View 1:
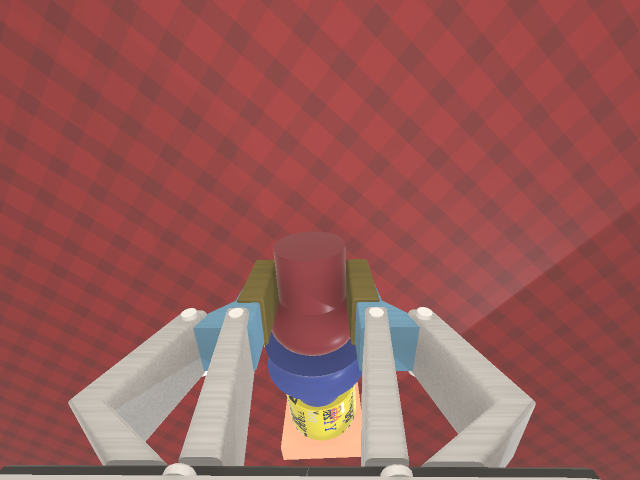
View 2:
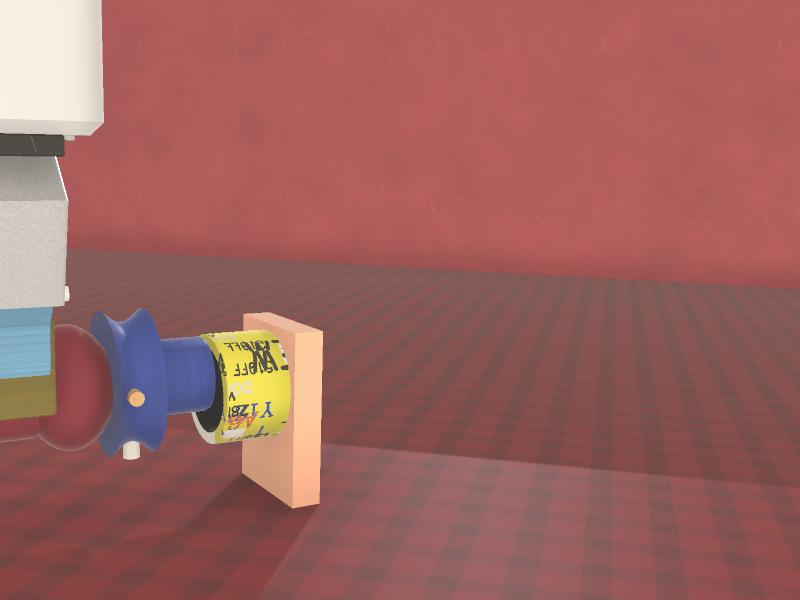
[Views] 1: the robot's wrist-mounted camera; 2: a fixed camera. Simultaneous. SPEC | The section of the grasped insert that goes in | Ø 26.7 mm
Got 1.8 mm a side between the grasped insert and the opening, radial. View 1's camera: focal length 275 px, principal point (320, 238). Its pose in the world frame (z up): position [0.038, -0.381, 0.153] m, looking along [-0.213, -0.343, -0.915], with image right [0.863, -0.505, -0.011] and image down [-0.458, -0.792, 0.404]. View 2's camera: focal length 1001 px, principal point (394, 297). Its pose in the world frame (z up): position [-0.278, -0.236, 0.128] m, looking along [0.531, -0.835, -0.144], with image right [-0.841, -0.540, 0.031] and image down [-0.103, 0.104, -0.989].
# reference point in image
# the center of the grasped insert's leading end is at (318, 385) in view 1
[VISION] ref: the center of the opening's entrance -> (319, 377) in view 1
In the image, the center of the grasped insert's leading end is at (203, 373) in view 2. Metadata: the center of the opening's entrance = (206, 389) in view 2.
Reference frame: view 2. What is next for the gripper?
Swing the grasped insert's tail end 3 degrees nearer to the camera, pivoting on its leading end. Shift the grasped insert 5.8 mm toward the bottom of the picture and 1.9 mm further from the camera. Then push it straight in.
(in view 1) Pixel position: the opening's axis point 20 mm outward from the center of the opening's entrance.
(316, 350)
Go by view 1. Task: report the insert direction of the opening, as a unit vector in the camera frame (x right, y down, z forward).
[0.09, 0.91, 0.40]
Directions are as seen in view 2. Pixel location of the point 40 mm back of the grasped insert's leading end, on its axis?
(90, 385)
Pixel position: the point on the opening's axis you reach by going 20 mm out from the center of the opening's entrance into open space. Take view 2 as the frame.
(152, 394)
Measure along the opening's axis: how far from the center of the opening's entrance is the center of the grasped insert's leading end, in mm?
1.3 mm
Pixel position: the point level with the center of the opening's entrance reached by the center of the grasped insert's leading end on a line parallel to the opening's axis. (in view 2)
(207, 372)
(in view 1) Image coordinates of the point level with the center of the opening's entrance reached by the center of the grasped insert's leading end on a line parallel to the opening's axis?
(318, 386)
